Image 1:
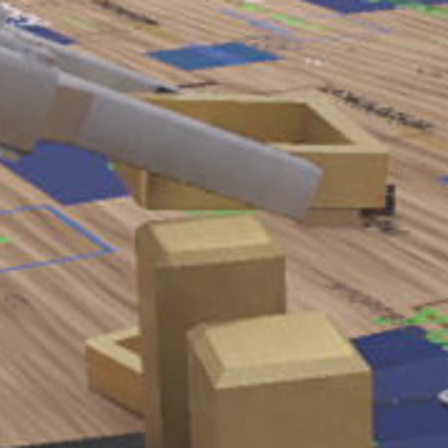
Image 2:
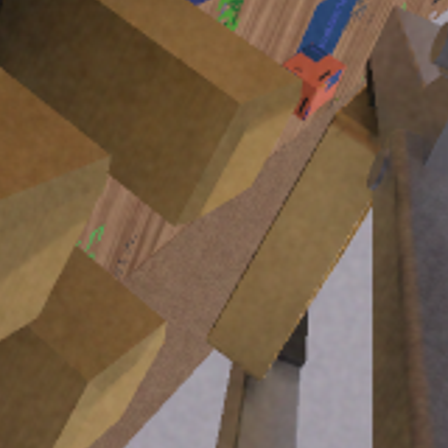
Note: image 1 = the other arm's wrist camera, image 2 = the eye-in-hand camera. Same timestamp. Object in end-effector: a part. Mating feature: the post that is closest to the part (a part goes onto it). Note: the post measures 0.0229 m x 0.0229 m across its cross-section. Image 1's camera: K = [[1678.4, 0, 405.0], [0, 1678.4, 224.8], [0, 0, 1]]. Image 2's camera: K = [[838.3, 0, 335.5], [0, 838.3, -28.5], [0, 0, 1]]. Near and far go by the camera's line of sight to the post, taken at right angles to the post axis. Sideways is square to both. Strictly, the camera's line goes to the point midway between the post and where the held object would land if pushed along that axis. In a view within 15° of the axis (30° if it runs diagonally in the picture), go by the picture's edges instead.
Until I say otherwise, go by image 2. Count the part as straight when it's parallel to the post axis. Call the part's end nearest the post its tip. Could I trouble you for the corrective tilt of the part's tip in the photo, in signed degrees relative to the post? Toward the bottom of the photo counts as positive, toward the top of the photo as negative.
-2.3°
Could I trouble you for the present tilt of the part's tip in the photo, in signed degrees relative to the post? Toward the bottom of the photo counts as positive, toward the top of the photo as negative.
+2.3°
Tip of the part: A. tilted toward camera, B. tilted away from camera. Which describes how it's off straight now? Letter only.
A
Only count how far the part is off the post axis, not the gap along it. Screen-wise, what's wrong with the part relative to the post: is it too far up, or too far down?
It's too far up on the screen.
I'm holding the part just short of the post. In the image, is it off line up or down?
up
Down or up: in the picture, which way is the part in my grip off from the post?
up
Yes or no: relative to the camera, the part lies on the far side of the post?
Yes
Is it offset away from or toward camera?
Away
